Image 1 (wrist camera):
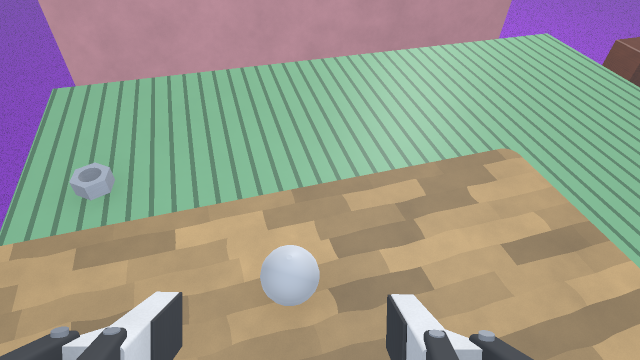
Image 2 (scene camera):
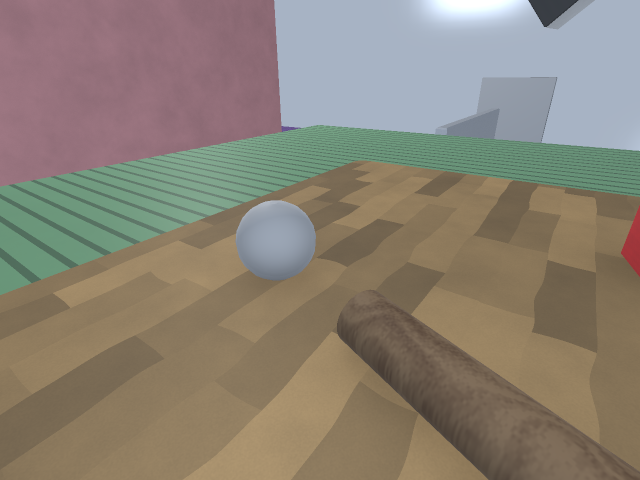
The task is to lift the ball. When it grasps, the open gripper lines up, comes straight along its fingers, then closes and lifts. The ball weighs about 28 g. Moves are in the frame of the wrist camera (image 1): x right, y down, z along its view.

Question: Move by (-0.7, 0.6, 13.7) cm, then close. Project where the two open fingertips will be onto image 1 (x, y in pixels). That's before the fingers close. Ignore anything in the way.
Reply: (236, 263) and (346, 264)

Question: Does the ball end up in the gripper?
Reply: Yes.

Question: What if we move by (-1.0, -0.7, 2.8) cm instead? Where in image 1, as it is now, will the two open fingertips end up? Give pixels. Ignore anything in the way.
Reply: (182, 284) and (355, 285)

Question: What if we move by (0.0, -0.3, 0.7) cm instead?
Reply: (188, 306) and (383, 308)

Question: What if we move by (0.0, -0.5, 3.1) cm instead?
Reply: (204, 287) and (375, 288)

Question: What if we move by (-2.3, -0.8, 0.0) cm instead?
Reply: (126, 299) and (331, 301)

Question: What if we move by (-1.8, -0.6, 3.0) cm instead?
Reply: (167, 284) and (339, 286)

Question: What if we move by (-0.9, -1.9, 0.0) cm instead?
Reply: (160, 271) and (364, 273)
